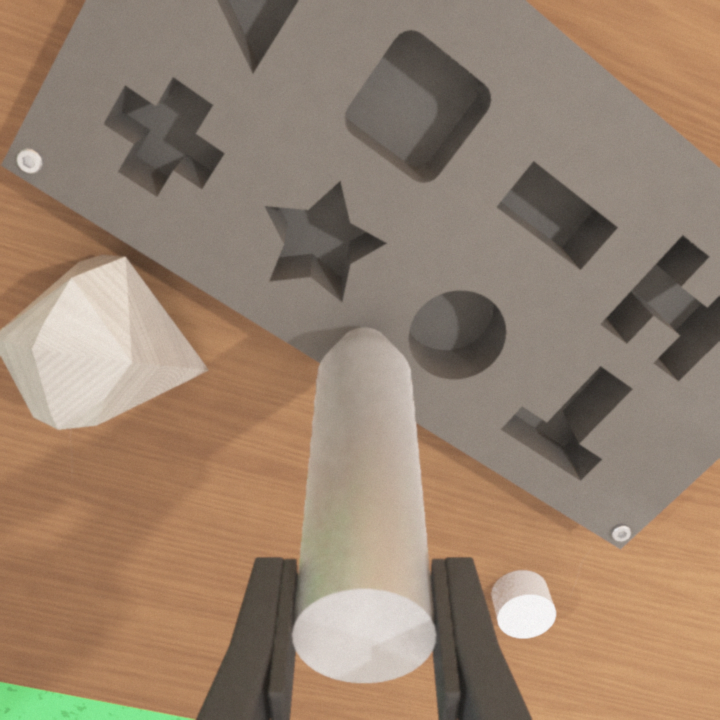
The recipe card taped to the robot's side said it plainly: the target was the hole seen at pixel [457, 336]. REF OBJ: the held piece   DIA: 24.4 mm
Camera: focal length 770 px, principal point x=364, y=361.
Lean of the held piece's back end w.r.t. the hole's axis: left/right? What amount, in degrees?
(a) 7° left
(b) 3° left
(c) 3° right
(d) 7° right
b

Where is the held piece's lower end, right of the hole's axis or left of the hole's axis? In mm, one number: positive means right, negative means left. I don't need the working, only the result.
-26.0

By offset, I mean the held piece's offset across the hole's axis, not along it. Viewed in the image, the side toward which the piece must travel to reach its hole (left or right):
Right

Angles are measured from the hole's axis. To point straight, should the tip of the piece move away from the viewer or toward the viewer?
away
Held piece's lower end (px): x=364, y=349
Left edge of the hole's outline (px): x=409, y=346
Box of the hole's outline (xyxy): [408, 290, 506, 379]
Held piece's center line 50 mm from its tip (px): x=364, y=467
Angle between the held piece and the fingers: 0°
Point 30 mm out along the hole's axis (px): x=474, y=387

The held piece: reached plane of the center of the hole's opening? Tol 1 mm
No
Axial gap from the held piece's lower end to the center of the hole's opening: 4.6 mm
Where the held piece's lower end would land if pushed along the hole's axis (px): x=363, y=342
